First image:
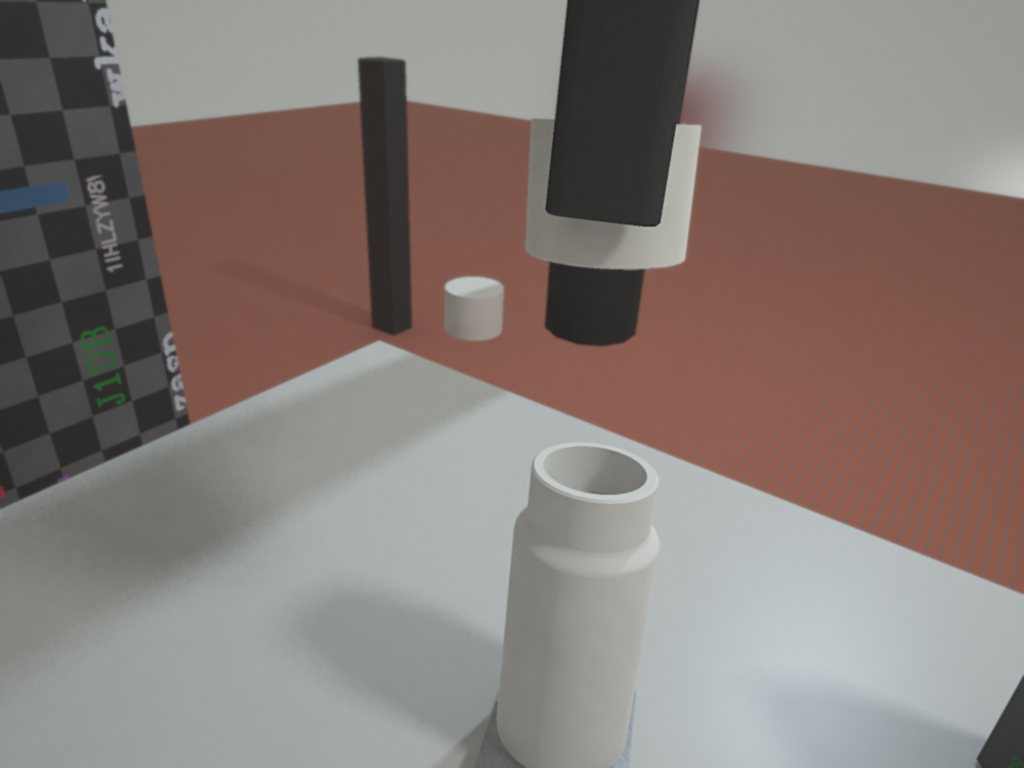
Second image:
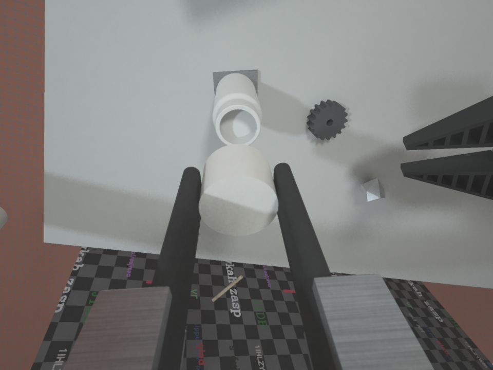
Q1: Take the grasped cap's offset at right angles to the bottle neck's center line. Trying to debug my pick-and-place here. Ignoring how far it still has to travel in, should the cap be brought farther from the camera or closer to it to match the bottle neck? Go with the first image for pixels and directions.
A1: Closer
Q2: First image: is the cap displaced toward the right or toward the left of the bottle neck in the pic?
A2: toward the left
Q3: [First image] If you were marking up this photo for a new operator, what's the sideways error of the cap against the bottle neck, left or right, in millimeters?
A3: Left, 4.5 mm
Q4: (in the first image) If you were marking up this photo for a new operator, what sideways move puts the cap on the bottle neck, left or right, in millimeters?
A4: Right, 4.5 mm
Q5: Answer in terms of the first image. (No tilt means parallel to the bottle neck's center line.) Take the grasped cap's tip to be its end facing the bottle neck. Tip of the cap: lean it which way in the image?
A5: Left
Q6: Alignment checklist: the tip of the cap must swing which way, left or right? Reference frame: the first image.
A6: left
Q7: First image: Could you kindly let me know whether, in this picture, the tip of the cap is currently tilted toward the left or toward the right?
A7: The tip is tilted toward the right.
